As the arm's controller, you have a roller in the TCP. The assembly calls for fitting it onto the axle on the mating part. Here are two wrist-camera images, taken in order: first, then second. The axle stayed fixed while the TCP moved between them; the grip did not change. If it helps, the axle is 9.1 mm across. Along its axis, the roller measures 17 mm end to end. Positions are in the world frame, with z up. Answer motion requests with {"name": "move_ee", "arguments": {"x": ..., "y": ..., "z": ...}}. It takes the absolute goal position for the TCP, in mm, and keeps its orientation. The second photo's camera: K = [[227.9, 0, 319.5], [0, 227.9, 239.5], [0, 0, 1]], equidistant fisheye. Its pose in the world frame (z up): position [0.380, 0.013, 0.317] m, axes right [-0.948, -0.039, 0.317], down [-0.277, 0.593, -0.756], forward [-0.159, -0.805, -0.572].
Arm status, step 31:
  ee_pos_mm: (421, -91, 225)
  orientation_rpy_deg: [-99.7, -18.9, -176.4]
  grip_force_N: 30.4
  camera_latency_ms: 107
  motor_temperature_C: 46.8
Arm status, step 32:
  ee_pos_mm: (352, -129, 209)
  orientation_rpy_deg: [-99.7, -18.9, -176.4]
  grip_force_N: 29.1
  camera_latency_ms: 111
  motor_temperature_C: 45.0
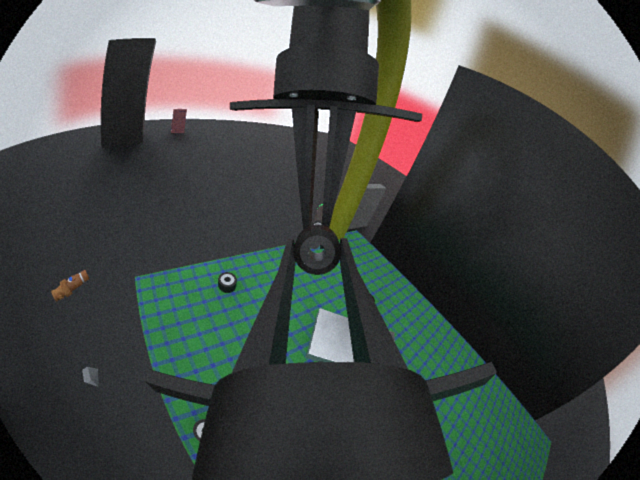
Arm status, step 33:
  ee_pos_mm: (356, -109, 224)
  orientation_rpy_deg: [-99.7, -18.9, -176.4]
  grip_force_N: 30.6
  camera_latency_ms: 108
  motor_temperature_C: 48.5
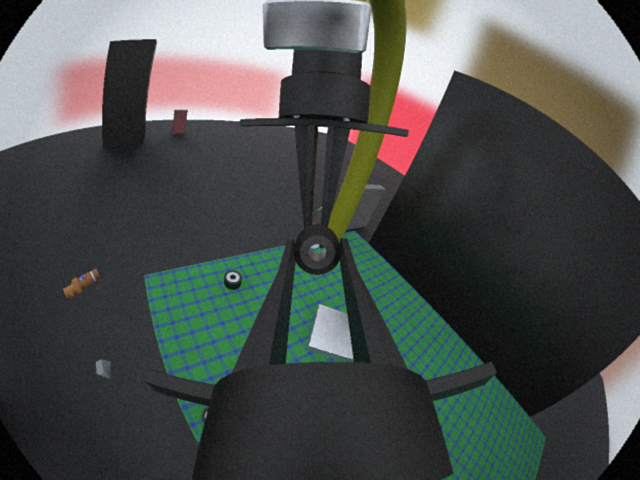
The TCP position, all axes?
(356, -109, 224)

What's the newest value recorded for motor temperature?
48.5 C

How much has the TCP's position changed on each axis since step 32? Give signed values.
(4, 20, 15)

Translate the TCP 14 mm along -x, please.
{"name": "move_ee", "arguments": {"x": 342, "y": -109, "z": 224}}
